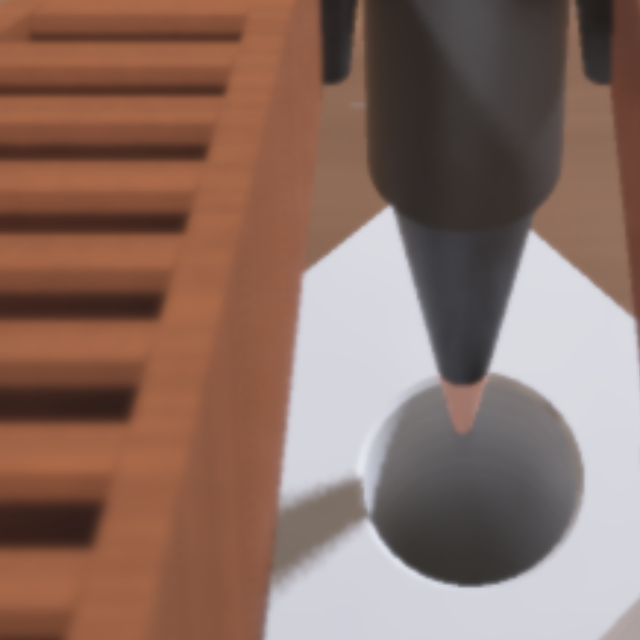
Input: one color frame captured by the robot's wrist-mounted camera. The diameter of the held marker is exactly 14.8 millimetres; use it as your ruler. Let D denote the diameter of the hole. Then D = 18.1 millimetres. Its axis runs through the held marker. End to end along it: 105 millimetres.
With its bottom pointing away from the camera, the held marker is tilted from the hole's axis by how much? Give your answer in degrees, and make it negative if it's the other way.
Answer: -7.3
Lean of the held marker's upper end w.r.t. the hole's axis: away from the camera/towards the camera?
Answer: away
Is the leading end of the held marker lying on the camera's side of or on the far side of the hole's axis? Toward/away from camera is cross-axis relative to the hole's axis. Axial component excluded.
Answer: far side
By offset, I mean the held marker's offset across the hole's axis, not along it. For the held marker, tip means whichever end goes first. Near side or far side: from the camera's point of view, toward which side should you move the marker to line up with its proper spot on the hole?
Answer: Near side
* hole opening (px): (470, 475)
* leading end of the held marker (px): (462, 425)
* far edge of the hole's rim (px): (470, 376)
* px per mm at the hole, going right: 11.9
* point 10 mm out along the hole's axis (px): (470, 412)
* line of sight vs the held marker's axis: 36.4°
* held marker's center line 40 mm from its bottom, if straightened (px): (463, 130)
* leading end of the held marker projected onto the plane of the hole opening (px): (462, 439)
